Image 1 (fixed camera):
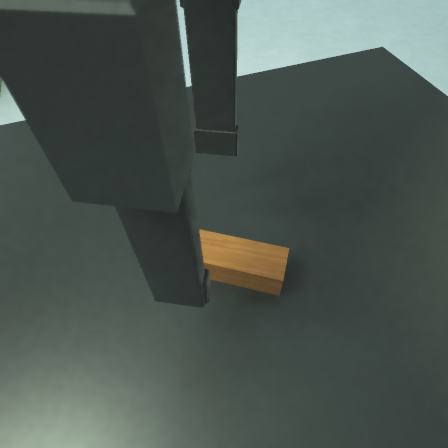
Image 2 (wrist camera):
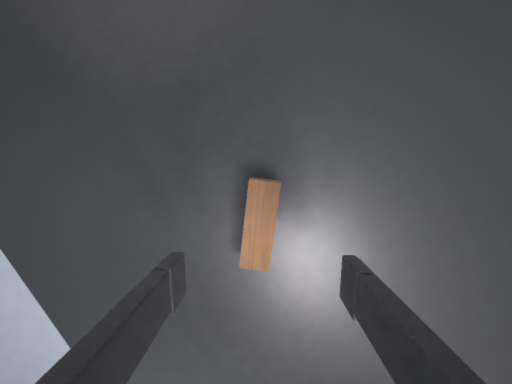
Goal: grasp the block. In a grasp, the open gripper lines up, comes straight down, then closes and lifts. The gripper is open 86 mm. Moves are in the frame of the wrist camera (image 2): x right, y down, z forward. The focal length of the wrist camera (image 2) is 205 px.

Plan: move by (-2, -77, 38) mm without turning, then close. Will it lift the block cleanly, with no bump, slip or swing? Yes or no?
No
